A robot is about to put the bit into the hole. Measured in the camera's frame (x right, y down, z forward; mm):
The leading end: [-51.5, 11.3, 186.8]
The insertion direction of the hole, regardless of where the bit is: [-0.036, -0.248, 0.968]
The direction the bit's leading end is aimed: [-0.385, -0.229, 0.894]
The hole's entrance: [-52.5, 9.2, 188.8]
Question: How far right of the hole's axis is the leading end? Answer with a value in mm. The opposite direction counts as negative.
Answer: 1

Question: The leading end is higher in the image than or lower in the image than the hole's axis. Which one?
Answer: Lower

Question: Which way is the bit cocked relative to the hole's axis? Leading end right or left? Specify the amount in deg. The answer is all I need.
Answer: 21° left

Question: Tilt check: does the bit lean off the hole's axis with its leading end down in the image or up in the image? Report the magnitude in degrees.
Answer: 0°
